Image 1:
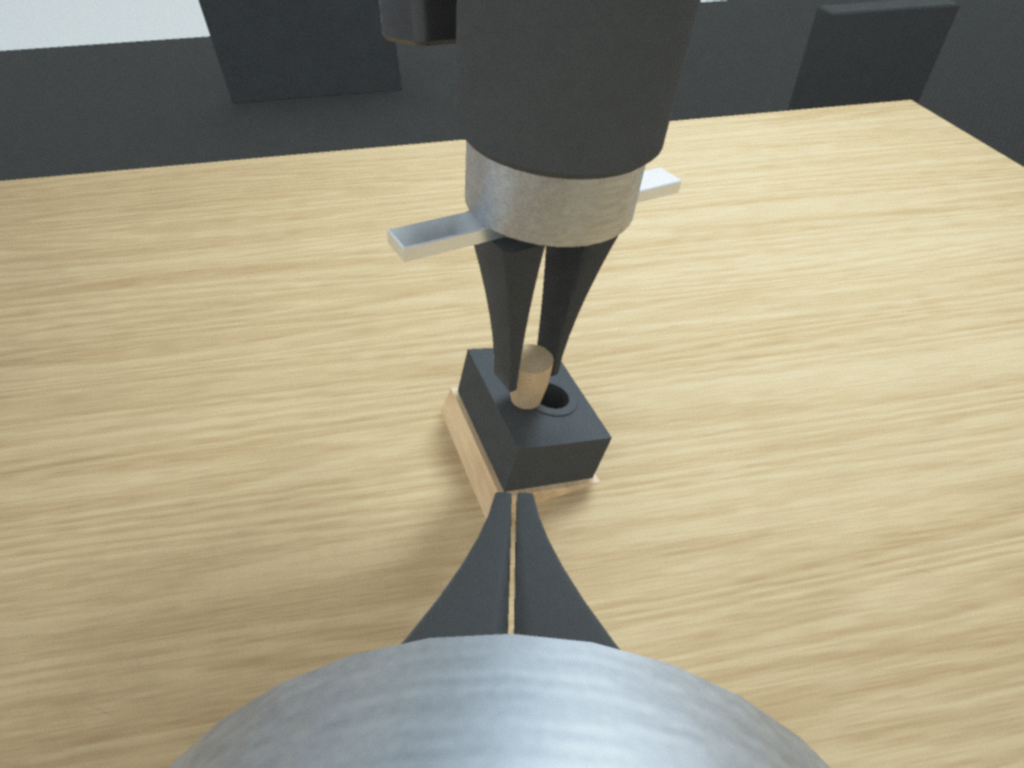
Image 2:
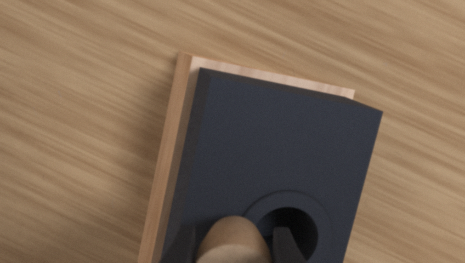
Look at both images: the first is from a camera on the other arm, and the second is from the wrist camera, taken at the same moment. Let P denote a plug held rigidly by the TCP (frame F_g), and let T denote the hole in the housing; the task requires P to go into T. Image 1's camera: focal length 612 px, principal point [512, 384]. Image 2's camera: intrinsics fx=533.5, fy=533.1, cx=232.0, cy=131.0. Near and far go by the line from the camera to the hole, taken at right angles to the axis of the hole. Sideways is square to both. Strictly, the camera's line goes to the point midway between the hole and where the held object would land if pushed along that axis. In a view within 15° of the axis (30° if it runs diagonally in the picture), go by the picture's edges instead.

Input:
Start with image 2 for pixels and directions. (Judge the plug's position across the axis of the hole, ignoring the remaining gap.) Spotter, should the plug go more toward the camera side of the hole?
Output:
No
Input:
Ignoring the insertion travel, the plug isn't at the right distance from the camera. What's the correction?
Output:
Move it farther from the camera.
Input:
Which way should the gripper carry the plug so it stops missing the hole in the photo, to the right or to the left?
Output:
It should carry it to the right.
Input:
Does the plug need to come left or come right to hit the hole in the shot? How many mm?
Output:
Right, 13.0 mm
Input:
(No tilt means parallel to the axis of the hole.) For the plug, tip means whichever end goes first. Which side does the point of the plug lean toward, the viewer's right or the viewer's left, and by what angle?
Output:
The viewer's right, 8.6°
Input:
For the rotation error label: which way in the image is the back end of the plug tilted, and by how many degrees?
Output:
Left, 8.6°
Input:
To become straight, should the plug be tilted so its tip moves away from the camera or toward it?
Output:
It should be tilted so its tip moves toward the camera.
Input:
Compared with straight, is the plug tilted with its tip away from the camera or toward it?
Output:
It's tilted with its tip away from the camera.
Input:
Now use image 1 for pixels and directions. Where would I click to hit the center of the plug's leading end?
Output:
[525, 398]
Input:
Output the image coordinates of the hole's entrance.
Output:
[550, 395]
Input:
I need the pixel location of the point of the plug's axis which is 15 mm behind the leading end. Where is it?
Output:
[529, 376]
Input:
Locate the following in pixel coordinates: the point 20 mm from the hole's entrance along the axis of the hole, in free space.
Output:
[561, 364]
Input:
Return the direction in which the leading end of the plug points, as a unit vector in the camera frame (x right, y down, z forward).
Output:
[-0.08, 0.72, 0.69]
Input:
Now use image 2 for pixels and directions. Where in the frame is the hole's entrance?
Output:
[285, 239]
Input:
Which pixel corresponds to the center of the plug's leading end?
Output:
[234, 240]
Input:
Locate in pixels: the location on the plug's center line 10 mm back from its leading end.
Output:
[233, 255]
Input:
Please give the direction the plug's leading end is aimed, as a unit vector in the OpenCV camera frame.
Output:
[0.01, -0.19, 0.98]
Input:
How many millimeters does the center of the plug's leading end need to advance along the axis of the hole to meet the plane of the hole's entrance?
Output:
1.4 mm
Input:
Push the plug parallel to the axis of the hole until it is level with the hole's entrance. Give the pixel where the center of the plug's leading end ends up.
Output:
[233, 238]
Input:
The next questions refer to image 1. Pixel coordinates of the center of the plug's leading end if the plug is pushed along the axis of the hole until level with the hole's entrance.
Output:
[525, 400]
